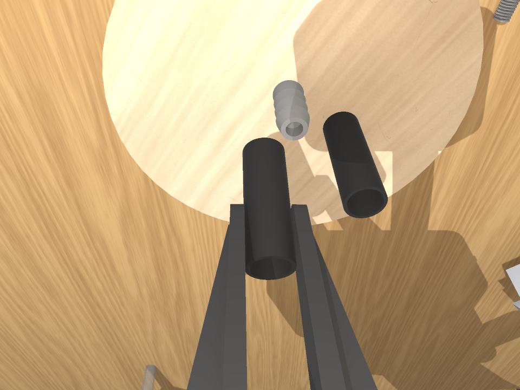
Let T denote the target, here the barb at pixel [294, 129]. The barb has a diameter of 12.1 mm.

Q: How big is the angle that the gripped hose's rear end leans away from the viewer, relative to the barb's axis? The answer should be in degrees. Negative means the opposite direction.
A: 9.5
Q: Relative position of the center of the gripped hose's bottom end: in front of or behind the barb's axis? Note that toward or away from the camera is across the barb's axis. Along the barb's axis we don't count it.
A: Behind
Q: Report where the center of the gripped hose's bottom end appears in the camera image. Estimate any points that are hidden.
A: (263, 152)
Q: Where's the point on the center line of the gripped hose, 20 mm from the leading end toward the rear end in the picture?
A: (266, 197)
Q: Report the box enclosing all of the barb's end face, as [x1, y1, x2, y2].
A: [280, 117, 308, 140]
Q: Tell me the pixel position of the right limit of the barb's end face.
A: (308, 127)
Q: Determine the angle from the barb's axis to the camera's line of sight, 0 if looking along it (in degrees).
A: 34.8
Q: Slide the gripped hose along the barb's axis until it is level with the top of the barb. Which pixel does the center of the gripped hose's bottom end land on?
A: (263, 147)
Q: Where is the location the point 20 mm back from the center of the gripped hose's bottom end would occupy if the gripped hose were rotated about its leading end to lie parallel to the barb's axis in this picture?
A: (266, 190)
